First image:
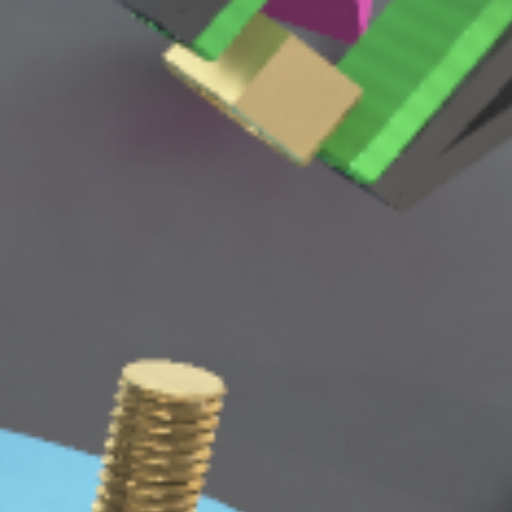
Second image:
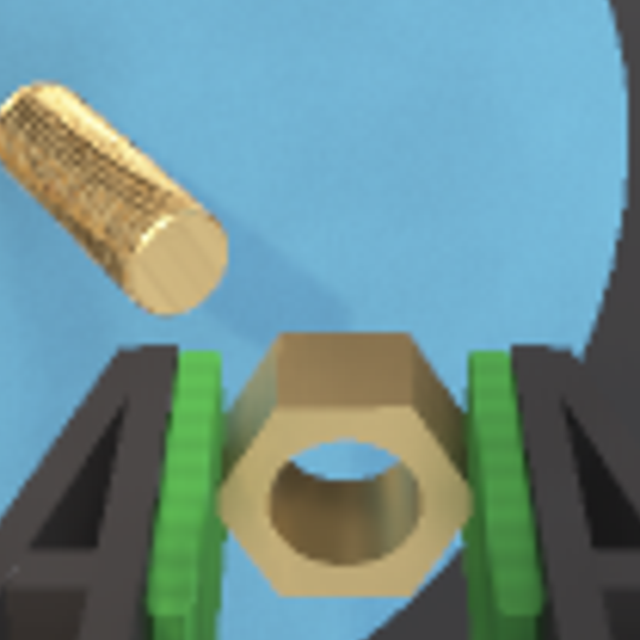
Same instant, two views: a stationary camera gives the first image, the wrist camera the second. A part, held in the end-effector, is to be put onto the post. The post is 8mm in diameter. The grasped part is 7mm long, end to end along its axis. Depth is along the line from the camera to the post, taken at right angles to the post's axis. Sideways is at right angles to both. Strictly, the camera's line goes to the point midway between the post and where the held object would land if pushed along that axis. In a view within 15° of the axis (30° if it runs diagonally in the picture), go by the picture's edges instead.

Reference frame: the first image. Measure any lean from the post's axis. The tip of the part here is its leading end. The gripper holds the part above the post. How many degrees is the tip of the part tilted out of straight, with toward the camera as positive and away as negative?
+17°

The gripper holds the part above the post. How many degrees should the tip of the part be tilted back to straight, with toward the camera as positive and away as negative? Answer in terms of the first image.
-17°

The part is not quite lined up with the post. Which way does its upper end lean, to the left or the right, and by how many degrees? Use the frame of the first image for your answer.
To the right, 28°

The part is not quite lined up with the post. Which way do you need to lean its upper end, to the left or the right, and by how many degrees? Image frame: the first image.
To the left, 28°
